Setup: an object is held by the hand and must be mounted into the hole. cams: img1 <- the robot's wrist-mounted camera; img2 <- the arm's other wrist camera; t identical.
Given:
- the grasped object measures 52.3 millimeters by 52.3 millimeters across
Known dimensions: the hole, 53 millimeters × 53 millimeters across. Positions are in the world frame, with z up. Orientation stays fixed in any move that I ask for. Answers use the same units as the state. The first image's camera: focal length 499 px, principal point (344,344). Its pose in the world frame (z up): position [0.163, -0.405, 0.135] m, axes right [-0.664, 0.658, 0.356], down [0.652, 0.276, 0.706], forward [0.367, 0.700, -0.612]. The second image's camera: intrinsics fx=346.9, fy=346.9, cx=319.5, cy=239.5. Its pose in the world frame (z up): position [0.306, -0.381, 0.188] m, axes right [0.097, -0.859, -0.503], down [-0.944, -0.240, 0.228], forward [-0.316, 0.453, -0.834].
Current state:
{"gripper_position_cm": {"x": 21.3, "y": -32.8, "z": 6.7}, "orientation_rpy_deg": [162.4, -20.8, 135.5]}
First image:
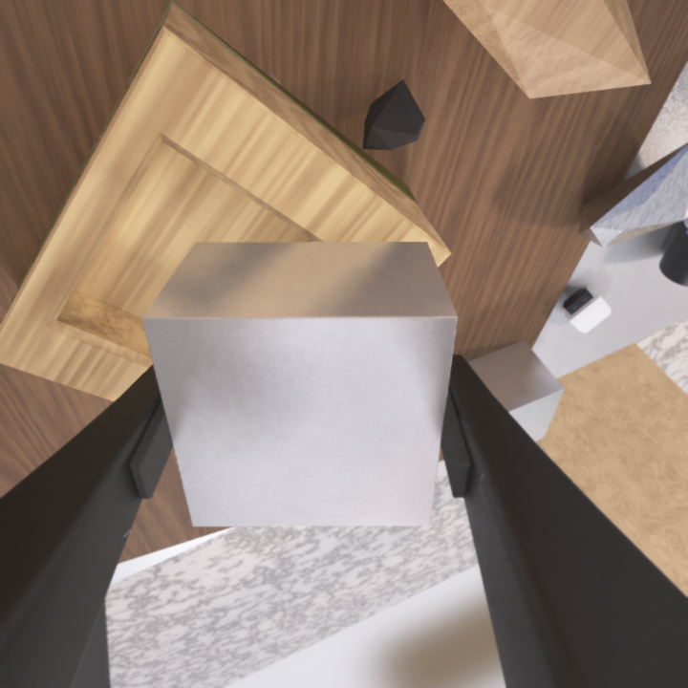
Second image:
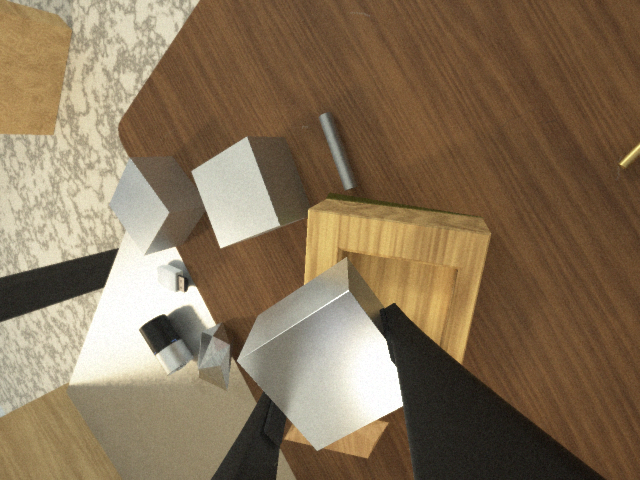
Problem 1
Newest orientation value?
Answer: [162.4, -20.8, 135.5]
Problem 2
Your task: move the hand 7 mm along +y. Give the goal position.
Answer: {"x": 21.3, "y": -32.1, "z": 6.7}
